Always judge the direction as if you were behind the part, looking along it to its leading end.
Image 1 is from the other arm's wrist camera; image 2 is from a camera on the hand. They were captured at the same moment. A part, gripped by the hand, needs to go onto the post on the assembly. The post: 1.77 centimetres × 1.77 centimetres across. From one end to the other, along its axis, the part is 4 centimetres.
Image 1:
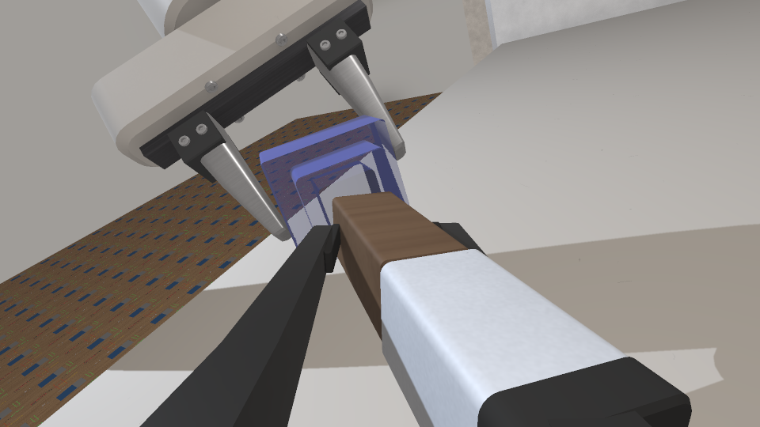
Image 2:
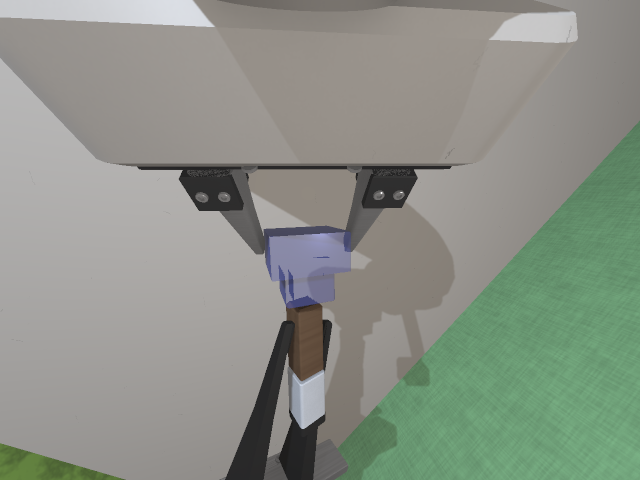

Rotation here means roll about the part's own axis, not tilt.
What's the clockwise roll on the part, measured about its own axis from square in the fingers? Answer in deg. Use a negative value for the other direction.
-15
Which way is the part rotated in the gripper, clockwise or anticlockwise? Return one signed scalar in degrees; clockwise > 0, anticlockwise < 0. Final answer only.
-15
